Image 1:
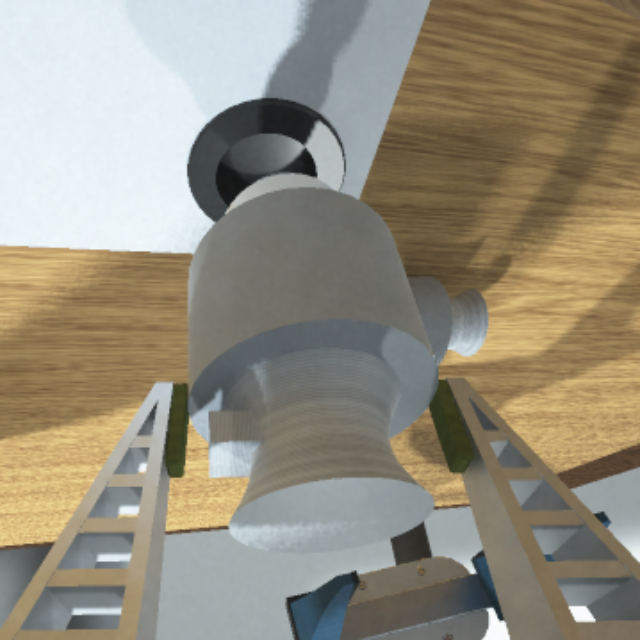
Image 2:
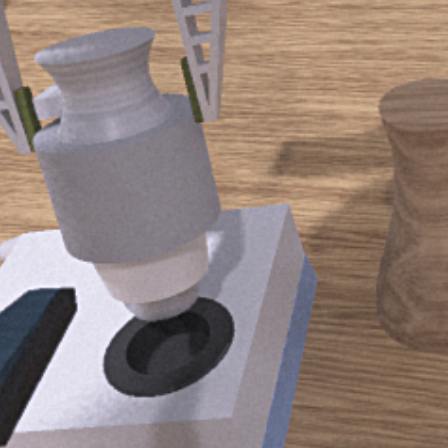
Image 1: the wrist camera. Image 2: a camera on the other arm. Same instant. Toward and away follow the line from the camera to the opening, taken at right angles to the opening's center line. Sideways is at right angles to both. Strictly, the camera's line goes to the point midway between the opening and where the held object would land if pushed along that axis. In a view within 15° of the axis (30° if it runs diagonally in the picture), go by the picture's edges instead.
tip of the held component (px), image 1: (280, 210)
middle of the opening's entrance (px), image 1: (266, 180)
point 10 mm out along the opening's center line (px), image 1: (267, 213)
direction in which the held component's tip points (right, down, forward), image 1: [-0.06, -0.85, 0.52]
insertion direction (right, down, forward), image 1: [-0.02, -0.93, 0.37]
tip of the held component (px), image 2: (165, 302)
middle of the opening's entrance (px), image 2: (168, 341)
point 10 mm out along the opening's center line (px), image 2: (156, 315)
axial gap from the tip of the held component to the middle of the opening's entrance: 11.8 mm
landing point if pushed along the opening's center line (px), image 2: (179, 333)
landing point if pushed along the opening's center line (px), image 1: (278, 171)
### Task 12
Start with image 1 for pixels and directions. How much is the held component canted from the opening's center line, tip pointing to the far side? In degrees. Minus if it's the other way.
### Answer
9.9
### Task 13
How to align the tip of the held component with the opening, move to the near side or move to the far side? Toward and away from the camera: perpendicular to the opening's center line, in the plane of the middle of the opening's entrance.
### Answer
far side
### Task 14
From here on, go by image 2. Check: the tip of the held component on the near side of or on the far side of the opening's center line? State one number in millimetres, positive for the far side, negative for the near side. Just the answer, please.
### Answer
1.1
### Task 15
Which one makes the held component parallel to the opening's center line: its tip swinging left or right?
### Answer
right
